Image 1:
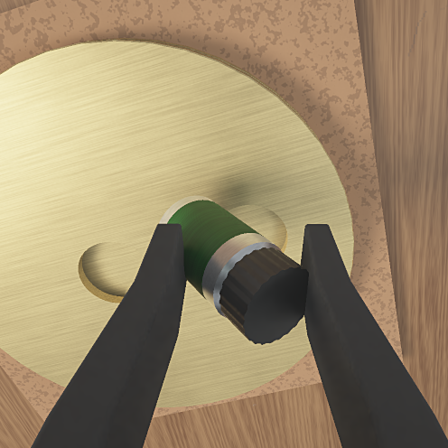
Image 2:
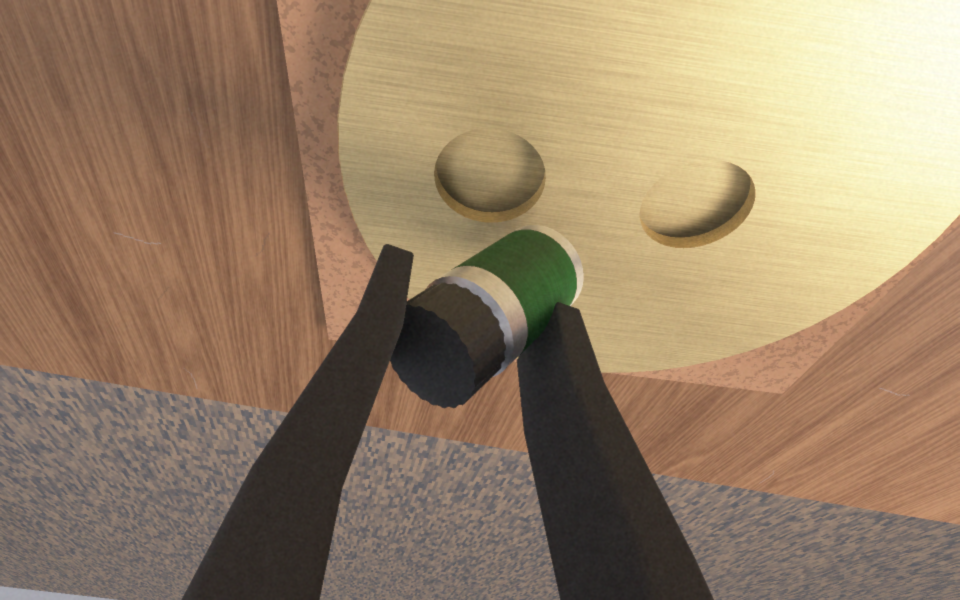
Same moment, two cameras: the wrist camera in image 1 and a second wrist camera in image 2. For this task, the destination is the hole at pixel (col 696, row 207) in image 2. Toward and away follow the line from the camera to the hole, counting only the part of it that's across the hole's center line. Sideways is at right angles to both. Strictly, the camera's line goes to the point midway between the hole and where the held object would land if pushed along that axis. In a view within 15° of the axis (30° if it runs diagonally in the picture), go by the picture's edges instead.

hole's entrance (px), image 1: (115, 273)
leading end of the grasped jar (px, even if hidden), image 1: (187, 227)
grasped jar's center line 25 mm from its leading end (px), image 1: (224, 259)
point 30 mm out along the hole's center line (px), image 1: (93, 319)
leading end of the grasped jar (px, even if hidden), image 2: (543, 266)
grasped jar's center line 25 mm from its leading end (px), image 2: (497, 302)
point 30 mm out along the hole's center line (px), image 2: (722, 283)
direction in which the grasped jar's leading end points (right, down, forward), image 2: [0.55, -0.41, 0.72]
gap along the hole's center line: 13.3 mm
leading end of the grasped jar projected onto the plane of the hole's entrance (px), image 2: (542, 236)
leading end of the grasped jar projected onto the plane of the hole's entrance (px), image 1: (191, 212)
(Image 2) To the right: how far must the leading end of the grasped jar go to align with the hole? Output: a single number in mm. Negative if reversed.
44.5
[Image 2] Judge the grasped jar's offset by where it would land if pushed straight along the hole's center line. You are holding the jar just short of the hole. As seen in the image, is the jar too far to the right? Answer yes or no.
No
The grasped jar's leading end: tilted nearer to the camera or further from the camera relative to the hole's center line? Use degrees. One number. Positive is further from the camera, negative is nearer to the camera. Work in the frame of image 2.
26
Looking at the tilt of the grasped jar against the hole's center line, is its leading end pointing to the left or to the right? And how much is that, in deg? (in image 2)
23° right
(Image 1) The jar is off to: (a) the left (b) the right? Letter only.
b
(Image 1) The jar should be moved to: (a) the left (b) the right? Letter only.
a
